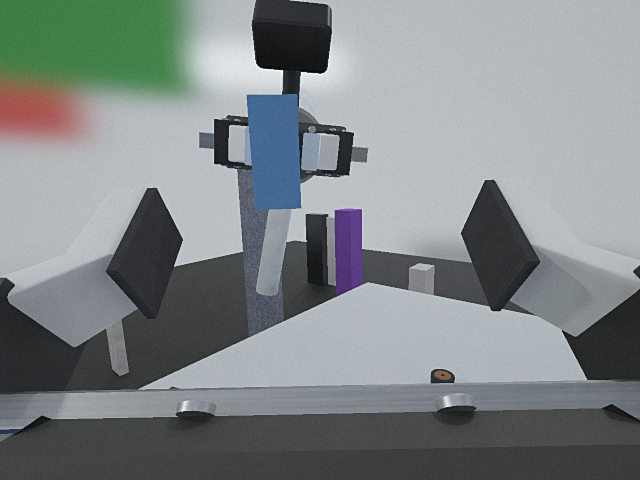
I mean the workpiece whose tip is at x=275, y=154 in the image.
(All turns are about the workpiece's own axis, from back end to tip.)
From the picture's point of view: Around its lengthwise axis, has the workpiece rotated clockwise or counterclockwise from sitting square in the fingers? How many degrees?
6 degrees counterclockwise
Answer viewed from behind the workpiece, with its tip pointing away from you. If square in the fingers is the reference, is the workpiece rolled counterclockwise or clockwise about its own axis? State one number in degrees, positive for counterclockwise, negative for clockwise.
-6
